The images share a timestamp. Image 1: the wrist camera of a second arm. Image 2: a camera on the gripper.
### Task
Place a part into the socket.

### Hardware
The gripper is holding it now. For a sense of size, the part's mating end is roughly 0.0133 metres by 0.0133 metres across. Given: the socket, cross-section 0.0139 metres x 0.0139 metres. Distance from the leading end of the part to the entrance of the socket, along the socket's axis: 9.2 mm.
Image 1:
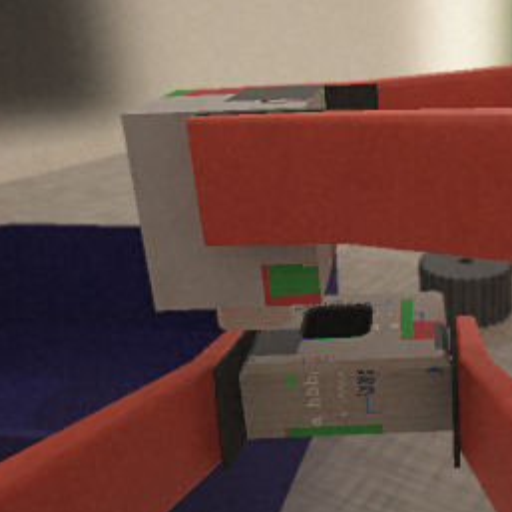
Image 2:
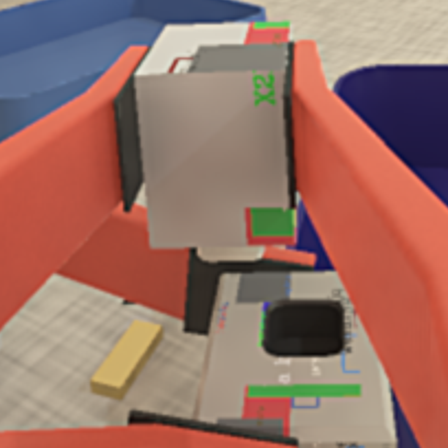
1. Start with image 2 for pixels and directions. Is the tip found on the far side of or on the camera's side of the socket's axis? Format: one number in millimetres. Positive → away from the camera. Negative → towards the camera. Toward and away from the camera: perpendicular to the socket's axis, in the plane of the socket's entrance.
14.2
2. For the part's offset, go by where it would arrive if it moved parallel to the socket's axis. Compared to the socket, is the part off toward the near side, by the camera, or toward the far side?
Toward the far side, 14.2 mm.
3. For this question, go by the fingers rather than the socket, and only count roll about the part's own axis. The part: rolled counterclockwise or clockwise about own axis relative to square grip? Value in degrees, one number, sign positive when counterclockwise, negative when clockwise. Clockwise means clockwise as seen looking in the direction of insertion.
0
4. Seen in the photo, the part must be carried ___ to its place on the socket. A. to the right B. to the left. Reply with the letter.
A
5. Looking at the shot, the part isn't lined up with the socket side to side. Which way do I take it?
Right
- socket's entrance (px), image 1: (337, 320)
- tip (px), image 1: (260, 314)
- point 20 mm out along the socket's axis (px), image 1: (330, 233)
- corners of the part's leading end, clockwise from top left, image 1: (235, 301), (297, 298), (287, 328), (218, 331)
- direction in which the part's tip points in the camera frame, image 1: [0.04, 0.94, 0.33]
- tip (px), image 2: (233, 241)
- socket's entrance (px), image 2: (304, 326)
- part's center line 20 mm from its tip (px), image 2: (227, 148)
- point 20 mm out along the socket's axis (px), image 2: (298, 227)
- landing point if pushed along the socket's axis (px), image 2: (236, 282)
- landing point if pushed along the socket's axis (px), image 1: (265, 356)
